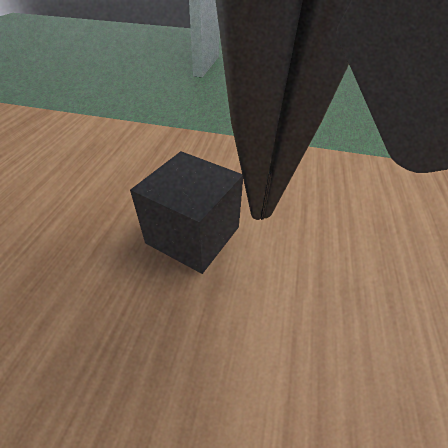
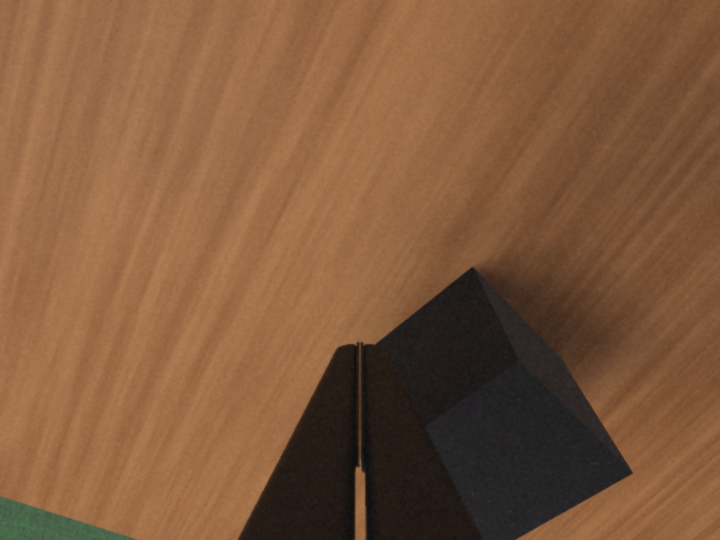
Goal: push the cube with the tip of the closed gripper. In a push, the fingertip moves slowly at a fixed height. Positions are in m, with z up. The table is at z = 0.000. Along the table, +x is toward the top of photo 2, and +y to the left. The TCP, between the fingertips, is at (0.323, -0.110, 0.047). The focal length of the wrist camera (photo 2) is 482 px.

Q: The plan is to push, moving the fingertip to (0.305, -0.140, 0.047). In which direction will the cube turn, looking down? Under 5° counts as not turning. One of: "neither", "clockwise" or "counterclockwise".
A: clockwise

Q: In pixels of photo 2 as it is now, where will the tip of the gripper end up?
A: (472, 404)

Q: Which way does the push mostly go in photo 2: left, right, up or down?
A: right

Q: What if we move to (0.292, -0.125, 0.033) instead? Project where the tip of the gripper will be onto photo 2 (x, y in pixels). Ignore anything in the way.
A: (410, 405)
